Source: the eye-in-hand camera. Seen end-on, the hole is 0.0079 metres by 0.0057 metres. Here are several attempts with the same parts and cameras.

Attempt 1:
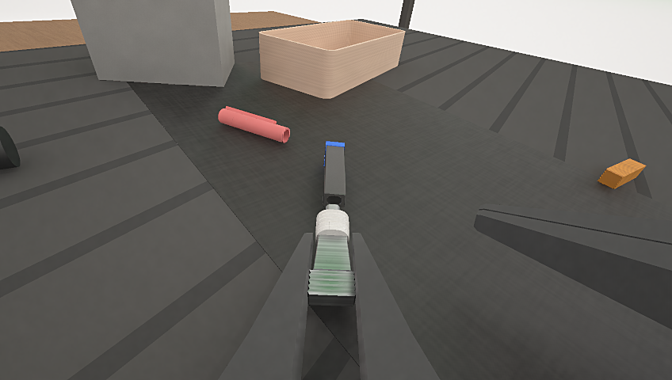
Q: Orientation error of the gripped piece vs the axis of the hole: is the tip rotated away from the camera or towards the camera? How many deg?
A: 0.0°
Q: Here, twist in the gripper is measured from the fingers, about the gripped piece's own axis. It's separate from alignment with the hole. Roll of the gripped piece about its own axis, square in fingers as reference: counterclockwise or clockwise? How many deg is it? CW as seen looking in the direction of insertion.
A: 3.9° clockwise
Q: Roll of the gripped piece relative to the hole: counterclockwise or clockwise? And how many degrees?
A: 2.2° counterclockwise
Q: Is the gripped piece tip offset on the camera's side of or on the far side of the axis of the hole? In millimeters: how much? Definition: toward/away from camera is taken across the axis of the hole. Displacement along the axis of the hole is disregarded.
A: 1.4 mm to the camera's side

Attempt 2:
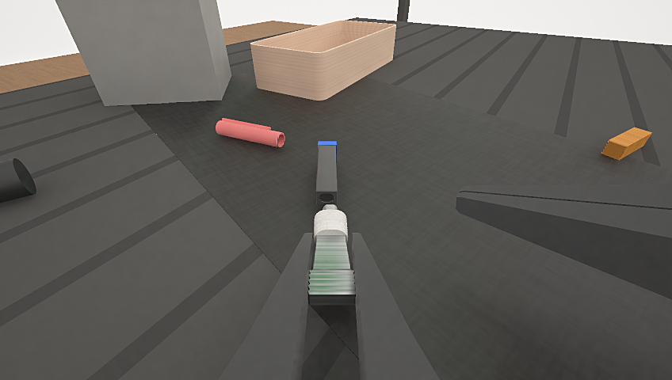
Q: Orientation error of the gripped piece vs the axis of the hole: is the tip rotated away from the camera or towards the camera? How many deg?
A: 0.3° away
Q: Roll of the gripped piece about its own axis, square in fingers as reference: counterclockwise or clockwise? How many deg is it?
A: 2.3° clockwise
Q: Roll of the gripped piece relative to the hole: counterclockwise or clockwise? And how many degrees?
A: 2.3° clockwise
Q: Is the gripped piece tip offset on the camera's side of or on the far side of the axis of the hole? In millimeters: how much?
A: 2.6 mm to the camera's side

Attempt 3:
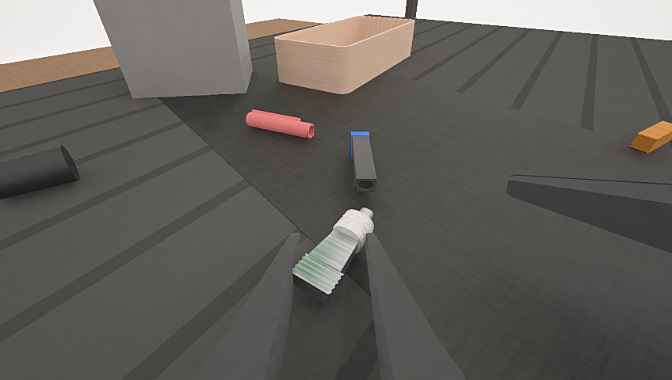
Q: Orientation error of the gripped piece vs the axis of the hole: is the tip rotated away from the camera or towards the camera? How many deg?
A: 7.9° away
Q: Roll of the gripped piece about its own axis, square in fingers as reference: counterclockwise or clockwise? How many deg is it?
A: 8.5° clockwise
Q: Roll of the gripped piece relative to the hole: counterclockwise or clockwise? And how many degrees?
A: 7.7° clockwise
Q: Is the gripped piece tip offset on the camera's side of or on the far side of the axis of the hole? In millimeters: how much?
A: 1.1 mm to the far side
